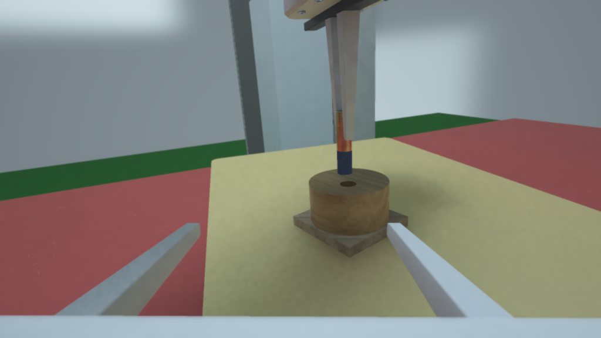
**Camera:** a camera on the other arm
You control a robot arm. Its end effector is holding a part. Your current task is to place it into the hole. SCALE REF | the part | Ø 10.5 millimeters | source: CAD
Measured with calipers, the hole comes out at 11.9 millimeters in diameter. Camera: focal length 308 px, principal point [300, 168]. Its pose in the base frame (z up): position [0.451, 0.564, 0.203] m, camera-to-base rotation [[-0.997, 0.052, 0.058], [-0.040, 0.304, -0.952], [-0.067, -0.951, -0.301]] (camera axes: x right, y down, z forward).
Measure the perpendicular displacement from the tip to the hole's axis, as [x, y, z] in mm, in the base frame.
[-2.2, -0.7, 0.0]
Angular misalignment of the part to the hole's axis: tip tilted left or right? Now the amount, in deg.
0 degrees
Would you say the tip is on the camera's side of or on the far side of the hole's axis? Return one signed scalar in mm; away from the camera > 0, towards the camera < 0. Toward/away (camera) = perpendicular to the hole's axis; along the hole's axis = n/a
-0.9
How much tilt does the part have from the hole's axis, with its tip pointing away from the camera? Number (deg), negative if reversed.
0
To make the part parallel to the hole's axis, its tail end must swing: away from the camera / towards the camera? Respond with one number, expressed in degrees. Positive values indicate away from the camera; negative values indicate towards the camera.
0
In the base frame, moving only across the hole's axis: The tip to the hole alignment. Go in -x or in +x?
-x
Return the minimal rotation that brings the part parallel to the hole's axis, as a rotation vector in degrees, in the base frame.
[0, 0, 0]
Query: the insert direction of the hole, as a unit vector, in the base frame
[0.00, 0.00, -1.00]
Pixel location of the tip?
[344, 173]
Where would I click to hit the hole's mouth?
[348, 183]
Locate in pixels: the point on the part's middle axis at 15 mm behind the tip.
[344, 152]
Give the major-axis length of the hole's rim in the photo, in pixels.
17
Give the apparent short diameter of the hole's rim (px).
6
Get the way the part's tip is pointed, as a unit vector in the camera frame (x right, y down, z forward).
[0.07, 0.95, 0.30]
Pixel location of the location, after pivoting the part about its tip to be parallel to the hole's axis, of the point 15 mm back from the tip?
[344, 152]
